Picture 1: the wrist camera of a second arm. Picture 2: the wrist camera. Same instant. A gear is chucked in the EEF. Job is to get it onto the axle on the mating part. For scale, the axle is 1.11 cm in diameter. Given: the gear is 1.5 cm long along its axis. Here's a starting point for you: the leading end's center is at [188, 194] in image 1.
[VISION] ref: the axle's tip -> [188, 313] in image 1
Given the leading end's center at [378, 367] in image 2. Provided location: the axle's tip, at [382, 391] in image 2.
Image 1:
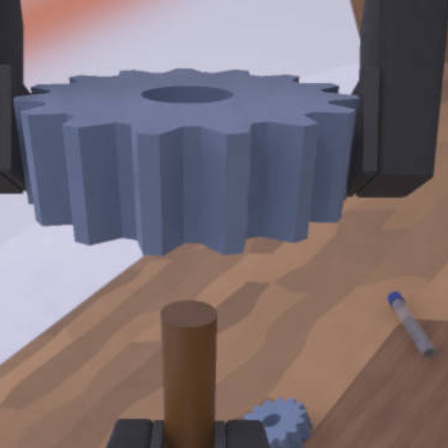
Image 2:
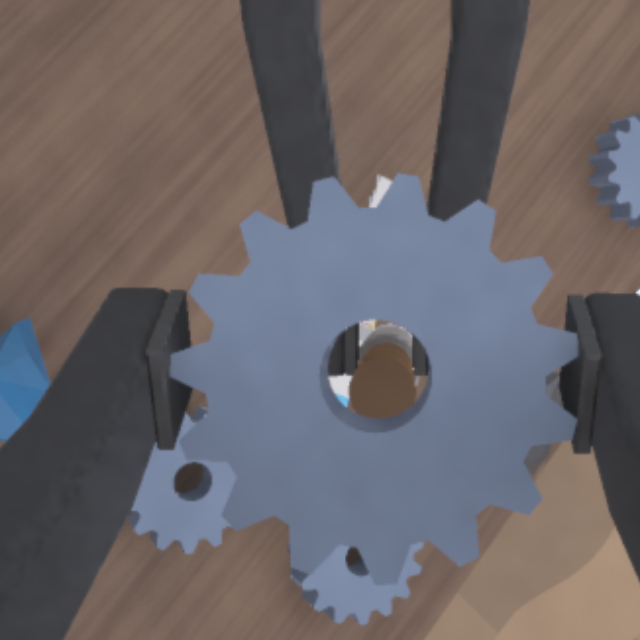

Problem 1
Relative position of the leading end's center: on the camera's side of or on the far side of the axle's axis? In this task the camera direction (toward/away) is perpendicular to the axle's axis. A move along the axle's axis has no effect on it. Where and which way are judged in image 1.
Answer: camera's side
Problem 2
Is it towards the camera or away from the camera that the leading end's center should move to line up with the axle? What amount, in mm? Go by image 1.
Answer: 5.5 mm away
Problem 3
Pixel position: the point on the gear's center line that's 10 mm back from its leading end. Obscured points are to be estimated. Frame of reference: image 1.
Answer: [187, 131]
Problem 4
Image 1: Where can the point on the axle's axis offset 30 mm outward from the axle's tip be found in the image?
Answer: [187, 155]
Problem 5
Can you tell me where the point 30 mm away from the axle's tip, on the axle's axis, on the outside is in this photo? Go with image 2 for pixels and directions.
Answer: [378, 411]
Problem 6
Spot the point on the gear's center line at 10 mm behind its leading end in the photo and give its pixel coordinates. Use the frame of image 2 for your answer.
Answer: [376, 373]
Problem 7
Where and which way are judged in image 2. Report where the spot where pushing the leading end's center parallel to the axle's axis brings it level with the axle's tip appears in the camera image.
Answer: [381, 357]
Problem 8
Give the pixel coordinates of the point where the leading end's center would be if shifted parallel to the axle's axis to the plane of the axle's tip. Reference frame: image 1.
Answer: [188, 327]
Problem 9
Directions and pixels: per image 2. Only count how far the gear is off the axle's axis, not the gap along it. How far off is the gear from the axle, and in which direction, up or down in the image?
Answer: 5.5 mm up
